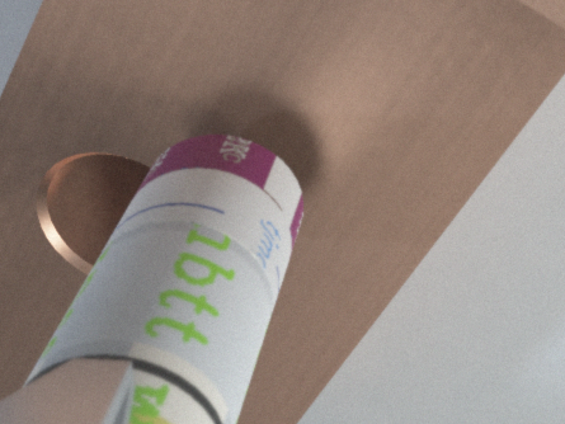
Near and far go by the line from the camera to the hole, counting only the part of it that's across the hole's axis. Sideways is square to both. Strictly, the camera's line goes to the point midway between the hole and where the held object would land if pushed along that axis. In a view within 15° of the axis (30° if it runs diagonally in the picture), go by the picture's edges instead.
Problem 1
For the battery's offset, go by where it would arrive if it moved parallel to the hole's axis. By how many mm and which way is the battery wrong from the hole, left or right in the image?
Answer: 9.0 mm right
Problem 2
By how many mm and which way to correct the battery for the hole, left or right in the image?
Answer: 9.0 mm left
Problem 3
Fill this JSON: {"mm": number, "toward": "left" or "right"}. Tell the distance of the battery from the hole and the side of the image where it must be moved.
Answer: {"mm": 9.0, "toward": "left"}
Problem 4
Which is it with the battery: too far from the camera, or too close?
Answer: Too close to the camera, 17.8 mm.
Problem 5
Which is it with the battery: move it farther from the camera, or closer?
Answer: Move it farther from the camera, 17.8 mm.
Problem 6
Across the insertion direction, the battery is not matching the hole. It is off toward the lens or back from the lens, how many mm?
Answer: Toward the lens, 17.8 mm.
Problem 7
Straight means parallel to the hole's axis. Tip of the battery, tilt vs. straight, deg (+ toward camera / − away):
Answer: -6°
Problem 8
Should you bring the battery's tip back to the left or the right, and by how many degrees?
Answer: The right, 5°
